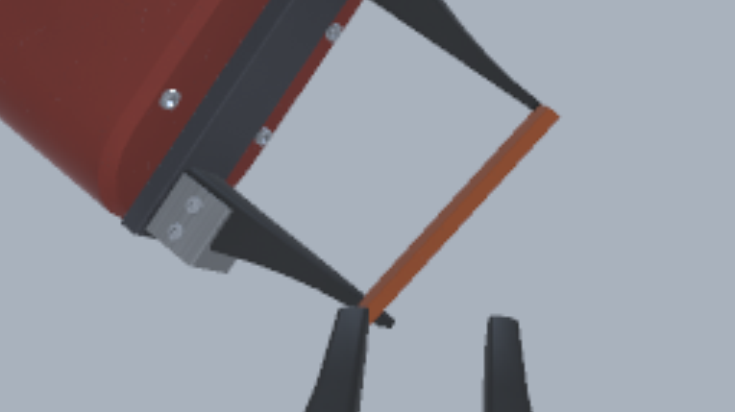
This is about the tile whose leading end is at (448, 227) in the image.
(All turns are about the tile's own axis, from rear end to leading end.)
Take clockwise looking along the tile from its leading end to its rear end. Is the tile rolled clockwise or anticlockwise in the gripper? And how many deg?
8.0 deg clockwise
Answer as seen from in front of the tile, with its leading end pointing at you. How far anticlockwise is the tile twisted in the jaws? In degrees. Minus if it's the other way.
-8.0
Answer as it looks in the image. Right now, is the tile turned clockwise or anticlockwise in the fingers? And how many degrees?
8.0 deg clockwise
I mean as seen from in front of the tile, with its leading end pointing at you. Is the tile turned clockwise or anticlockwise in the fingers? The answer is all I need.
clockwise
